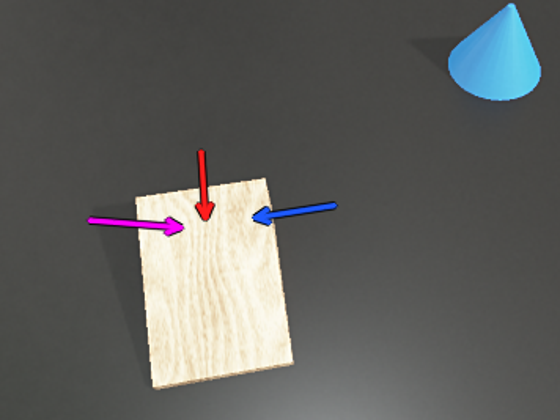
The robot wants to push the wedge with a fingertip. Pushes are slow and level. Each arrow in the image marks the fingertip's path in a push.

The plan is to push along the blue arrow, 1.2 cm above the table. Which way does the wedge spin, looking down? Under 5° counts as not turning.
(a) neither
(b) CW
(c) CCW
c
